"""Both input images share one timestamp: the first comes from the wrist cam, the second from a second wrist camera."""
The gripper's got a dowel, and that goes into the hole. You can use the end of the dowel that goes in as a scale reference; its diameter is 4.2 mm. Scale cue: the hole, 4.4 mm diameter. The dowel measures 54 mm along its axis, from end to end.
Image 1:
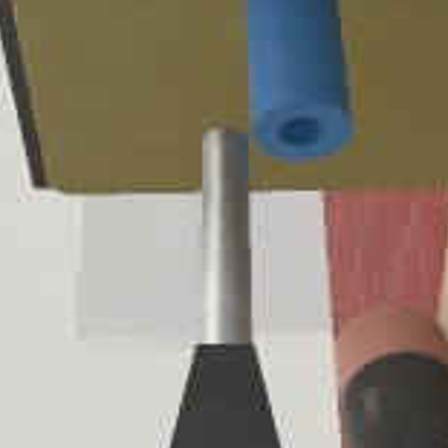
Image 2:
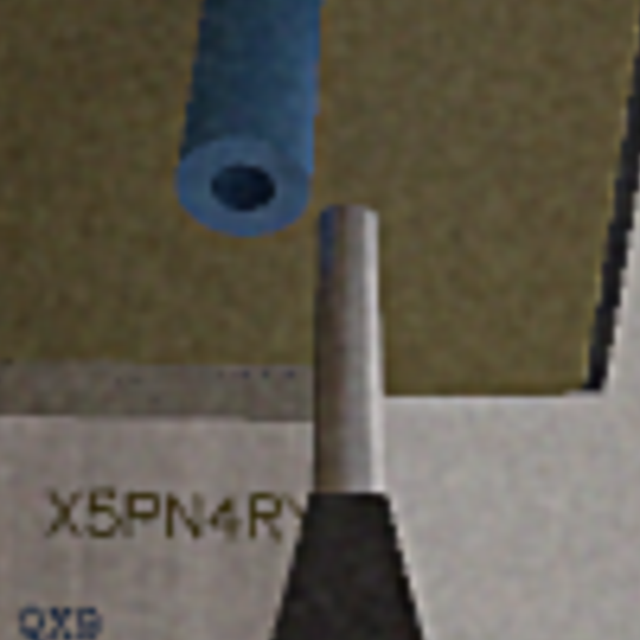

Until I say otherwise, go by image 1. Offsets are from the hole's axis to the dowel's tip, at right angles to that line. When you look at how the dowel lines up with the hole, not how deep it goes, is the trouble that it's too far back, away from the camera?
No

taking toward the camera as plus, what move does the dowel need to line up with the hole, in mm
-1.7 mm

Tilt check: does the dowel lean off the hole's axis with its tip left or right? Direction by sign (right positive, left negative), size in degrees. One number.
+1

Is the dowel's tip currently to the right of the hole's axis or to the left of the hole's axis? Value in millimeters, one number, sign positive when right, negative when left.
-7.1

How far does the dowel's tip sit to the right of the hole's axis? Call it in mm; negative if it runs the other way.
-7.1

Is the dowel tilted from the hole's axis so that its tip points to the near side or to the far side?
far side

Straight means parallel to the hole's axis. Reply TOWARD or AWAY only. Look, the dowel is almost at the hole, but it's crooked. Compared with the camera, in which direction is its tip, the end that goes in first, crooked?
AWAY

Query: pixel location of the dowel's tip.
(225, 142)

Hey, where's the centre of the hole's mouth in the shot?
(302, 131)

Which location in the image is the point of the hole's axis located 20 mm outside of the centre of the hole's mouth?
(318, 327)

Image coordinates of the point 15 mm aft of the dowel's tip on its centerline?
(225, 281)

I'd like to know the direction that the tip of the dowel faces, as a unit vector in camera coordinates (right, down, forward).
[0.00, -0.71, 0.70]

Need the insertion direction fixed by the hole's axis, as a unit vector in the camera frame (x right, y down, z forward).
[-0.02, -0.76, 0.65]

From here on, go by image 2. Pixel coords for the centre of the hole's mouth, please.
(243, 188)

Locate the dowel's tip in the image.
(347, 223)

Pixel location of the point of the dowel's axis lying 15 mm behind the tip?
(346, 408)

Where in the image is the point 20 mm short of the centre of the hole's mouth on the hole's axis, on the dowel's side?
(218, 421)

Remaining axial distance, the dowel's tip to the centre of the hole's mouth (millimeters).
2.0 mm

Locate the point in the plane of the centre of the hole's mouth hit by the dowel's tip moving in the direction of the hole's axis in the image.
(347, 202)

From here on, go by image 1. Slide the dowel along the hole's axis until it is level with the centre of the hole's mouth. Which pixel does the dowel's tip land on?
(225, 125)
